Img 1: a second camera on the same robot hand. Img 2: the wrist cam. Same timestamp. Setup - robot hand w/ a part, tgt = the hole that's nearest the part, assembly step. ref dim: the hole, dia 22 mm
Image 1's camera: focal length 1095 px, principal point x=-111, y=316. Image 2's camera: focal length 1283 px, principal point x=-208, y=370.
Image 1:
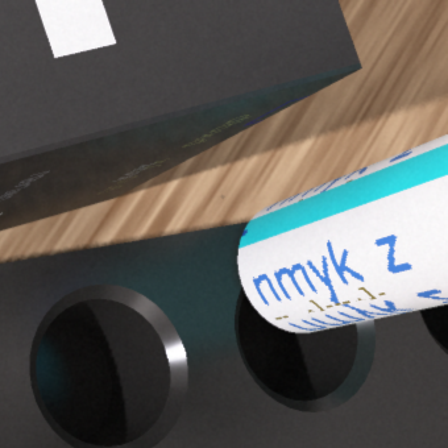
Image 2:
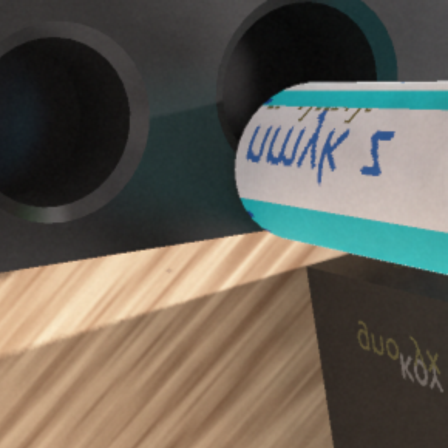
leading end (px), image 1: x=294, y=267
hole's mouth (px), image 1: x=306, y=329
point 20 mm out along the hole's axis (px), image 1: x=399, y=310
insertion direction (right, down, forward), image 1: [-0.28, 0.15, 0.95]
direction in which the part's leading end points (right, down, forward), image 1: [-0.28, 0.15, 0.95]
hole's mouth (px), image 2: x=307, y=86
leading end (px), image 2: x=307, y=162
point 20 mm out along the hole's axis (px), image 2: x=397, y=86
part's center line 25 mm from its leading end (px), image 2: x=421, y=174
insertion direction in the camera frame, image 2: [-0.14, -0.21, 0.97]
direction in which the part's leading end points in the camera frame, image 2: [-0.14, -0.21, 0.97]
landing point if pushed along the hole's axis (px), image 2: x=307, y=162
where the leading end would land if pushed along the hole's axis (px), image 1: x=294, y=267
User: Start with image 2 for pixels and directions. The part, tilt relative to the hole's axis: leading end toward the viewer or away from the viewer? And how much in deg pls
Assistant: 0.0°
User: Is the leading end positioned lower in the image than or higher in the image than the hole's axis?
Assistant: lower
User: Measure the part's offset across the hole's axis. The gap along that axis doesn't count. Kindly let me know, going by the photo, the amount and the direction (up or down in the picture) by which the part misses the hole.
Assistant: Down, 9.9 mm
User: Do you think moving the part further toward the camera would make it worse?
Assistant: No
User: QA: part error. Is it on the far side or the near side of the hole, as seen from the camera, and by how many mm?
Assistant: Far side, 1.3 mm
